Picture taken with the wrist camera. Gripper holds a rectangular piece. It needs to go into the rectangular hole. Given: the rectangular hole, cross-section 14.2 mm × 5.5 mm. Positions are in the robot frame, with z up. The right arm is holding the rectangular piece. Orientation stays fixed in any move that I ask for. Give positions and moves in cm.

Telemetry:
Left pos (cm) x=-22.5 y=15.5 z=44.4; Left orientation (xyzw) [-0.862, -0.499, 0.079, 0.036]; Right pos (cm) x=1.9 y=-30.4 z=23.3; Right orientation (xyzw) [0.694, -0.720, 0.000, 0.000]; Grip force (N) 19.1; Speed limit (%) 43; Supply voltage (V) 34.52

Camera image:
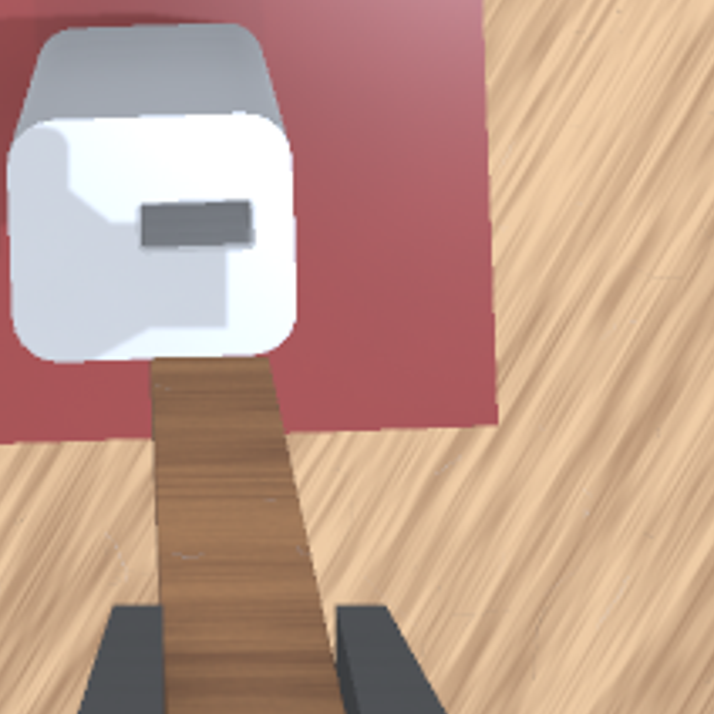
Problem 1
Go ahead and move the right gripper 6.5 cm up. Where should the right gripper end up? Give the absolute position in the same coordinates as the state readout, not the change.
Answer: x=1.9 y=-30.4 z=29.8
